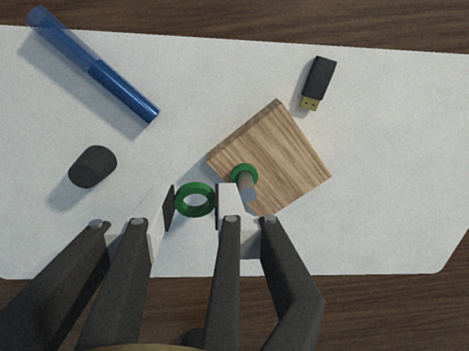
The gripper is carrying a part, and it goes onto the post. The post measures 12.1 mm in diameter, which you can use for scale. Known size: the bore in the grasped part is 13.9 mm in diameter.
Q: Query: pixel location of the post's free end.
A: (248, 195)
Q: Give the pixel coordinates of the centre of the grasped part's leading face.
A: (195, 196)
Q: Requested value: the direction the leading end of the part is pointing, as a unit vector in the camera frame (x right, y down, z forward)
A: [-0.15, -0.60, 0.79]
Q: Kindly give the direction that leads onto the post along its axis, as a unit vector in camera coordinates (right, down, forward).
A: [-0.06, -0.47, 0.88]
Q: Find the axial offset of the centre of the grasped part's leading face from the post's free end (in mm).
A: 29.0
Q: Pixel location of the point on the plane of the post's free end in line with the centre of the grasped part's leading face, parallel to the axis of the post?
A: (199, 173)
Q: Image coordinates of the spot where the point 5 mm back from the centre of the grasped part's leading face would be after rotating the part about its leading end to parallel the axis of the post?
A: (194, 202)
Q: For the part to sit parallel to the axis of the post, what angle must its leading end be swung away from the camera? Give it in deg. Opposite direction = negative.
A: 10
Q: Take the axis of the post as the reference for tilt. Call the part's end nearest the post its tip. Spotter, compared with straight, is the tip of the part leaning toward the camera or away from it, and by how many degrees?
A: Toward the camera, 10°
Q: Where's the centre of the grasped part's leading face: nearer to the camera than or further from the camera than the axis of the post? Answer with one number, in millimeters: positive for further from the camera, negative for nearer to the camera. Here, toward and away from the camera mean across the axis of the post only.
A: -19.4
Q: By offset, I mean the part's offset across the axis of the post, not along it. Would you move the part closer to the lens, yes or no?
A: No
